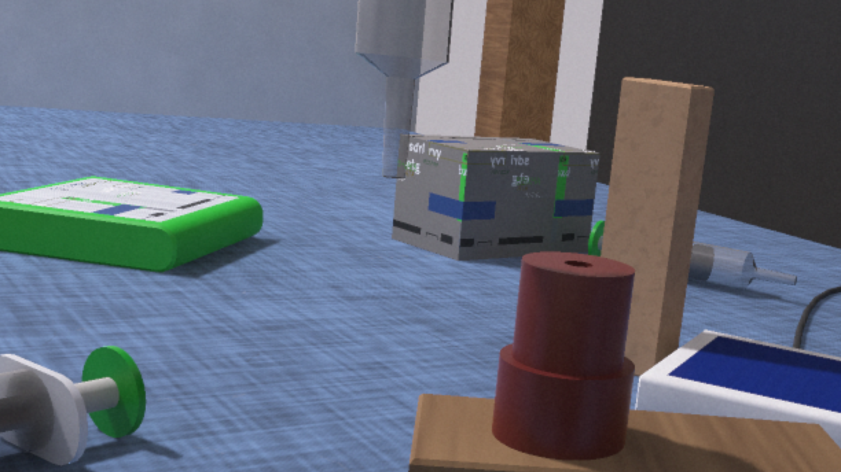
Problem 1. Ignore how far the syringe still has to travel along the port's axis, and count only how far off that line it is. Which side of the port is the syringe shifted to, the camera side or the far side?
The camera side, 2.9 mm.
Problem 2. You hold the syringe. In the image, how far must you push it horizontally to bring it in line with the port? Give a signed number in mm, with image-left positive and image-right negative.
-30.1 mm
